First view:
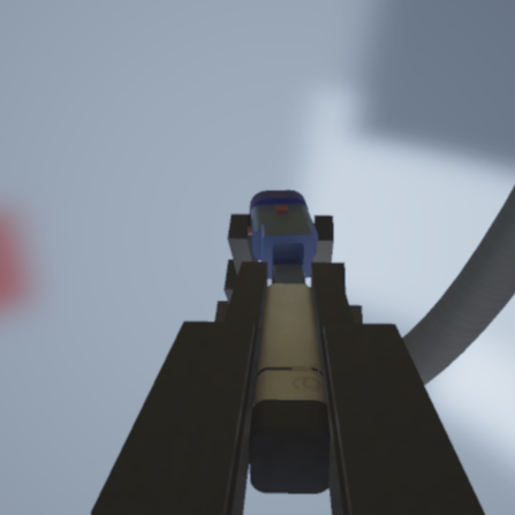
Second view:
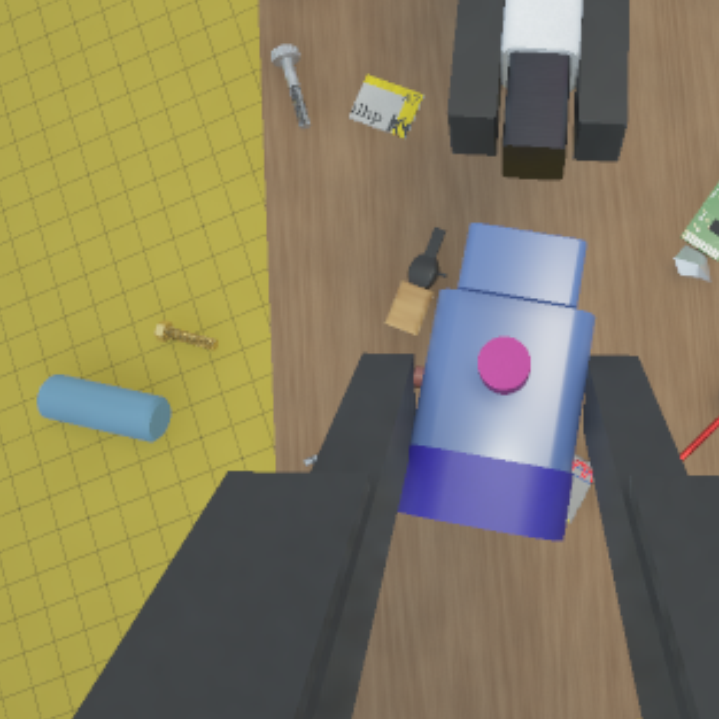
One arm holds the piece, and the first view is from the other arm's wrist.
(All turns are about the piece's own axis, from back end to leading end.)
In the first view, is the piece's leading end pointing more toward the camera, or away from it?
Toward
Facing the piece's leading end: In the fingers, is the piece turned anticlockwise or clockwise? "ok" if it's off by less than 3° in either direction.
ok
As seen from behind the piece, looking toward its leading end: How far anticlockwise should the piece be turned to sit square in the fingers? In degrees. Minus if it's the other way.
-1
